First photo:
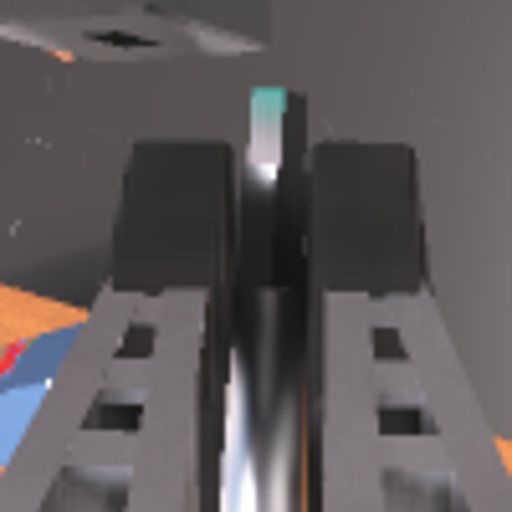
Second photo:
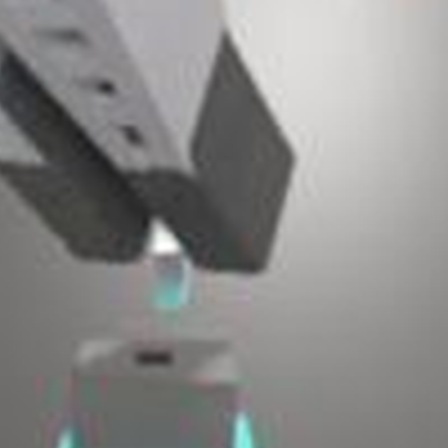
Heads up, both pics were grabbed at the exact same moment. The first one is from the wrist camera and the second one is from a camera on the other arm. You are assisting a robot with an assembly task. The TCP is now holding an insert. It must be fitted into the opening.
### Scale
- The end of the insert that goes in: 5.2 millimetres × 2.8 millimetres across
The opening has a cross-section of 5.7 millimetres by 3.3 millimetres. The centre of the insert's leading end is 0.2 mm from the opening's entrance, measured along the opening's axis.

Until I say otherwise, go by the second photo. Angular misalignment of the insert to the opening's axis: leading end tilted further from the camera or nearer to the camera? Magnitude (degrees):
0°
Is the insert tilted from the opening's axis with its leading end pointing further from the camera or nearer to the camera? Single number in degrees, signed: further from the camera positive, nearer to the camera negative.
0
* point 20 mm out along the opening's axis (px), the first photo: (112, 343)
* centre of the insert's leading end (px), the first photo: (280, 92)
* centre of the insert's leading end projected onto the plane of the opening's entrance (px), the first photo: (280, 89)
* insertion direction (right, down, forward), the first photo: [0.00, -0.98, 0.19]
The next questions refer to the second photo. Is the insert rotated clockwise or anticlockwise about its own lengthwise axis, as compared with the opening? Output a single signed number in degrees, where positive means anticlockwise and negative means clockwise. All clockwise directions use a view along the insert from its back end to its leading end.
-4
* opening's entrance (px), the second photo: (155, 357)
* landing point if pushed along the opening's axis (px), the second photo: (170, 305)
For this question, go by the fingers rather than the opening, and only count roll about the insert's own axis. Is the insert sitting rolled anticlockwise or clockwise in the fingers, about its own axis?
anticlockwise
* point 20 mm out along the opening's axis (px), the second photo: (154, 134)
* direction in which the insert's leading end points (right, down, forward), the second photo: [-0.05, 0.98, 0.21]
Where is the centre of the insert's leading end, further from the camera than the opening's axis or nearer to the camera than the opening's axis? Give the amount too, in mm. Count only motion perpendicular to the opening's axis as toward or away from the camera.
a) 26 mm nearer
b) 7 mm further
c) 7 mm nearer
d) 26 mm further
d
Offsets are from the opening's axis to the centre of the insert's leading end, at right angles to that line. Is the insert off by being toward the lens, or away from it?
Away from the lens, 26 mm.
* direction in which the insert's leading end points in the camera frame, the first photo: [0.05, -0.99, 0.17]
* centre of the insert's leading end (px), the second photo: (170, 303)
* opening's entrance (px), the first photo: (121, 39)
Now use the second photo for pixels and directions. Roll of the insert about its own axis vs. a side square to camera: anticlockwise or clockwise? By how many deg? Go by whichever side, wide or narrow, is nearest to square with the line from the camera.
Unclear from this view: probably between 10° clockwise and 34° anticlockwise. I'd look again from closer, or from another side.
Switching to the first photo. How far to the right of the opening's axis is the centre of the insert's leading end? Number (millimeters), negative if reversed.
12
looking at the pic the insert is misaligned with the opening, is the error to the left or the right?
to the right
